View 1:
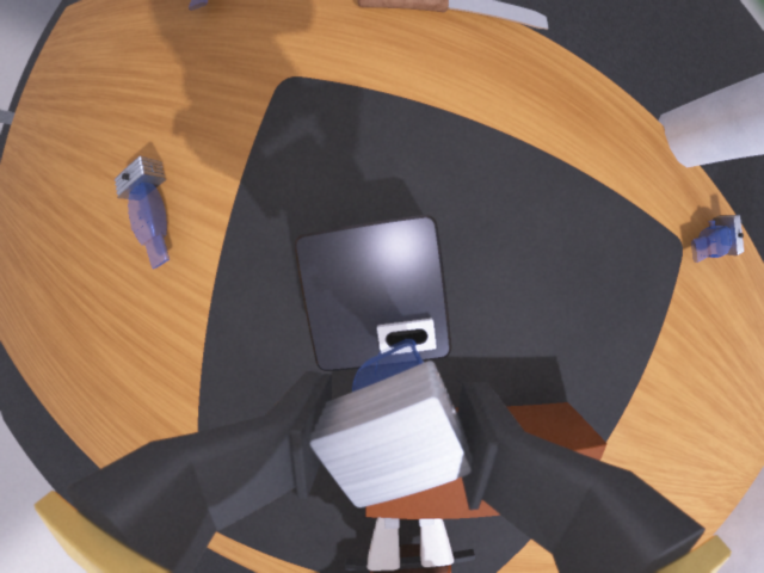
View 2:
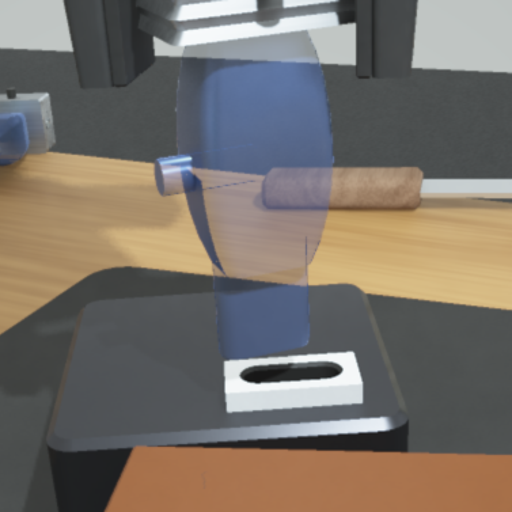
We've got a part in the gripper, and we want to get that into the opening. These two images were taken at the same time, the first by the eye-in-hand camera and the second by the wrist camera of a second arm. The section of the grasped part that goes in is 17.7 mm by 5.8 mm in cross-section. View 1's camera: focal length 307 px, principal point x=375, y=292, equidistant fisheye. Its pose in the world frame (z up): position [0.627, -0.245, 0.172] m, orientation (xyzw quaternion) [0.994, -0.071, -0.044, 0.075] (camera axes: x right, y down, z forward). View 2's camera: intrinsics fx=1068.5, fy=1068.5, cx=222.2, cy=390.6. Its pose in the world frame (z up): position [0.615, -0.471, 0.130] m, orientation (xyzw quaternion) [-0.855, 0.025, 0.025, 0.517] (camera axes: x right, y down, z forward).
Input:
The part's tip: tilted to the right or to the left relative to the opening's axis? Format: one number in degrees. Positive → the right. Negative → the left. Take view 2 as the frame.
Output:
0

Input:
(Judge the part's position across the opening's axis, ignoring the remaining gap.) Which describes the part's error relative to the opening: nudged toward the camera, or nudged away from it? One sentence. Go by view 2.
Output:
It's nudged toward the camera.

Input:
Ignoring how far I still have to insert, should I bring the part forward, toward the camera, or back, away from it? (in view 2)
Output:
I should bring it back.

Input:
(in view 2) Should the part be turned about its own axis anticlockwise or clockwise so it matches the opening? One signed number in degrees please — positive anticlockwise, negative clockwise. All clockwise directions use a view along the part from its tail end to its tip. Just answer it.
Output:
-18

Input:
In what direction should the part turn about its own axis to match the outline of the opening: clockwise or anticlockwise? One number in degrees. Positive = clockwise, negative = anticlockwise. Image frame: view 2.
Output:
18

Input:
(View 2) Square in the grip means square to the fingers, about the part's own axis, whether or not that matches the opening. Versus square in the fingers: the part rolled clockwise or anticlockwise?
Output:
Anticlockwise
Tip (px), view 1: x=396, y=349
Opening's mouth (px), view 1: x=406, y=338
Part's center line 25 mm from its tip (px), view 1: x=396, y=372
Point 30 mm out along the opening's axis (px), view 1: x=408, y=362
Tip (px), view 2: x=264, y=348
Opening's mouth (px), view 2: x=291, y=372
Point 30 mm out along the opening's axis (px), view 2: x=284, y=223
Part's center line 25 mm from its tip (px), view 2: x=257, y=220
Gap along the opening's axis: 6.8 mm
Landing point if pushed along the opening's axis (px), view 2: x=266, y=380
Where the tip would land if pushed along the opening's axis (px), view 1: x=397, y=344

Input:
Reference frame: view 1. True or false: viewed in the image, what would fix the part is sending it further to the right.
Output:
True

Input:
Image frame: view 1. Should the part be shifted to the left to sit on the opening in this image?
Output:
No
